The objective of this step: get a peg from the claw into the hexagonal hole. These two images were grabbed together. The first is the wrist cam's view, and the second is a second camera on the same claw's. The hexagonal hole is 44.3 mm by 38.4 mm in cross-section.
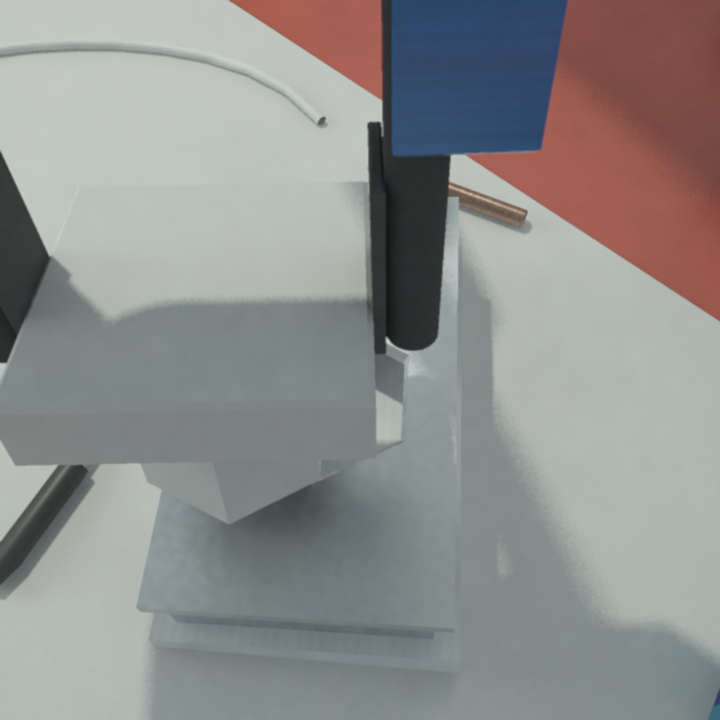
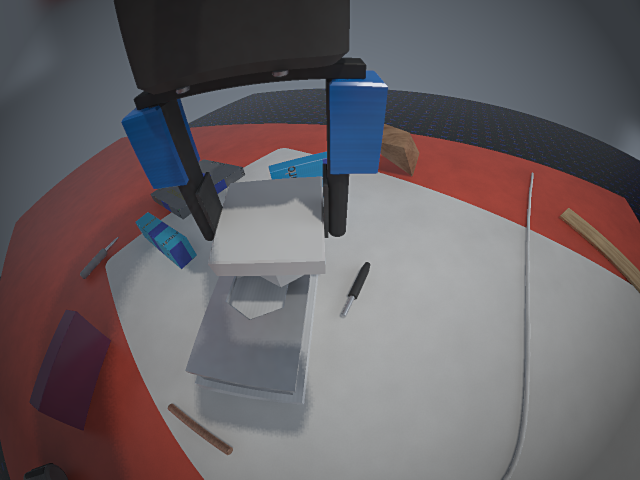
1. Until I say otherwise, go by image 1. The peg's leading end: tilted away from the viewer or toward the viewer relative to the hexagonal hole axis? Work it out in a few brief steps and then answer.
Leading end at (239, 442)
30 mm back along its center line: (218, 346)
If it were straight, that would be at (211, 372)
The difference has a component of 24.8 px away from the viewer
At about 4.46 px/mm, that's 24.8 / 4.46 = 5.6 mm
Its rear end leans asin(5.6 / 30) = 11° that way, so its leading end points toward the viewer
Answer: toward
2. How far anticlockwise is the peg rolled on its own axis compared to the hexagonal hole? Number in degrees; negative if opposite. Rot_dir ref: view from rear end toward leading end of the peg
5
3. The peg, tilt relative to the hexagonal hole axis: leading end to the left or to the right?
left
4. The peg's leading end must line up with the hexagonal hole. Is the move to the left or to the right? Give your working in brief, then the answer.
Leading end at (239, 442), hexagonal hole at (322, 393)
Gap along the axis ≈ 10.6 mm
Pushed straight in, it lands at (247, 462)
Its miss has a component of 91.2 px to the left
Scale that way ≈ 4.3 px/mm
Offset = 91.2 / 4.3 = 21.2 mm
Answer: right
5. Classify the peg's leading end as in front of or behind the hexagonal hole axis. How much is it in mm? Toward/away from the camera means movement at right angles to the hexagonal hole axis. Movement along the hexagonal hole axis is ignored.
12.4 mm in front
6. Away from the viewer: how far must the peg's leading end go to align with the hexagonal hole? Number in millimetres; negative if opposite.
12.4
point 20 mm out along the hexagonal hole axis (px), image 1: (315, 348)
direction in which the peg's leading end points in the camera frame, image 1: [0.02, 0.68, 0.73]
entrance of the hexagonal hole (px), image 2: (257, 290)
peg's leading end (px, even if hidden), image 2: (282, 260)
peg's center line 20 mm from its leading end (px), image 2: (277, 243)
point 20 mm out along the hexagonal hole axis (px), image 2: (251, 271)
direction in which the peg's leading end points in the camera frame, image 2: [0.05, 0.57, 0.82]
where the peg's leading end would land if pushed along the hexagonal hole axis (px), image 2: (284, 270)
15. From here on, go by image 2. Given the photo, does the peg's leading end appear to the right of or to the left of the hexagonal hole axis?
right
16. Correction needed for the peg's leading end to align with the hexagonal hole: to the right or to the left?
left
